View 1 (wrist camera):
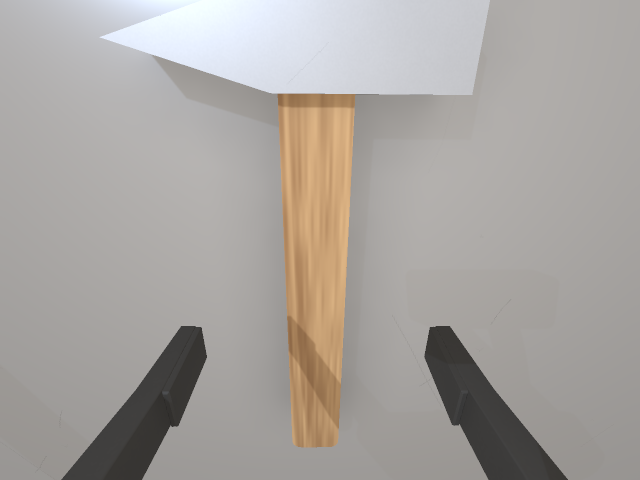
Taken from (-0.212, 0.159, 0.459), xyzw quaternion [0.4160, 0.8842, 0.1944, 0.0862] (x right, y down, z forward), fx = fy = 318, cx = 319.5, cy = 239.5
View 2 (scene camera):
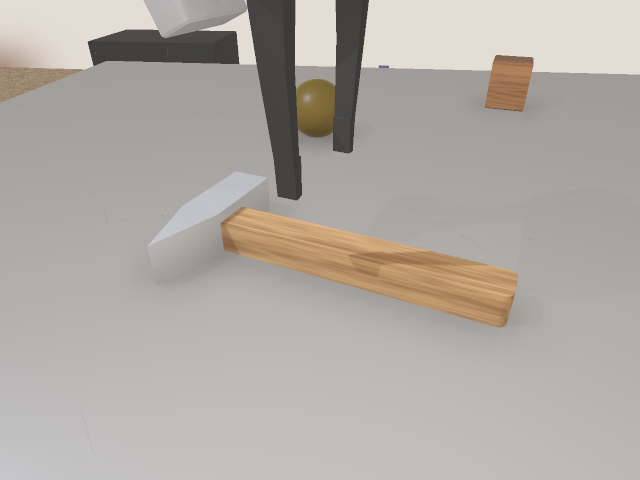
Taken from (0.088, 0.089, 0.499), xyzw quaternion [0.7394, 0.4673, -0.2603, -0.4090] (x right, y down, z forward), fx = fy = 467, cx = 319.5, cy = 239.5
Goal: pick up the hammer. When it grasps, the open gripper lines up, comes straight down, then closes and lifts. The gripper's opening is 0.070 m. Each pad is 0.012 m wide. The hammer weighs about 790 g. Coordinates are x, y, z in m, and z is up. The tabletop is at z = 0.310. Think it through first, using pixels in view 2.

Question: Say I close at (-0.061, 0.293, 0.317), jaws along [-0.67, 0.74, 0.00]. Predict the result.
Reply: Open fingertips: (516, 337) and (522, 268)
Their height above the table: 0.007 m
Way in: clear.
The fingers overlap it by 0.016 m from their tips.
They meet a corner or a slope.
That's too steep for friction to hold.
Answer: It slips out as the fingers close.
